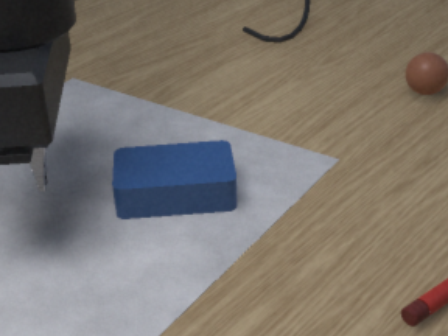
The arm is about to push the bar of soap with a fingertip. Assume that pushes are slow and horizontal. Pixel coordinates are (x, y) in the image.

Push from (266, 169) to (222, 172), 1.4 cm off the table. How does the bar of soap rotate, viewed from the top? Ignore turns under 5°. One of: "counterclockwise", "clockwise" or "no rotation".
no rotation
